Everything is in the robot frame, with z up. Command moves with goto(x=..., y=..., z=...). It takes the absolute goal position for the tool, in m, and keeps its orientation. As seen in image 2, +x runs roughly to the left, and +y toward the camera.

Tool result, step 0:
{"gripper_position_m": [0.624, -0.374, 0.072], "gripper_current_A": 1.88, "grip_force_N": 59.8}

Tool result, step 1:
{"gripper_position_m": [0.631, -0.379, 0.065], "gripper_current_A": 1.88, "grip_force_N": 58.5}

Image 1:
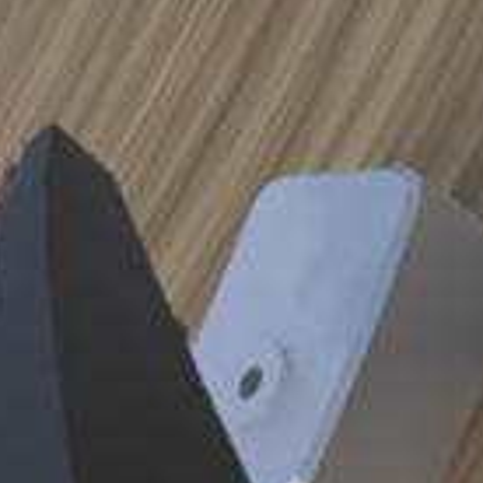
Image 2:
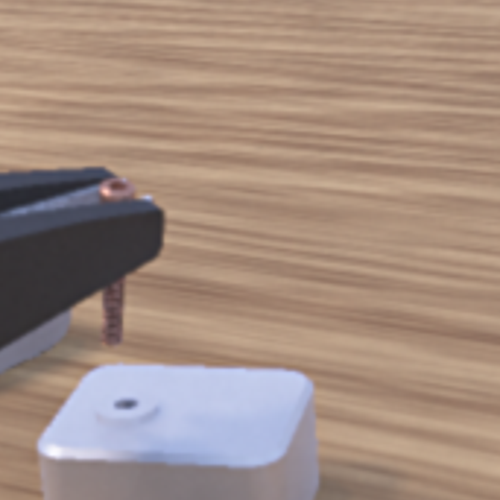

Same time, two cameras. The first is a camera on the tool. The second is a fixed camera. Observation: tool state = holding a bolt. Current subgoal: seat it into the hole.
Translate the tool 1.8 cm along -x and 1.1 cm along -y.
goto(x=0.613, y=-0.390, z=0.065)

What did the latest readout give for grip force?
58.5 N

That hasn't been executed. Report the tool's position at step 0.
[0.624, -0.374, 0.072]

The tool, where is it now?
[0.631, -0.379, 0.065]
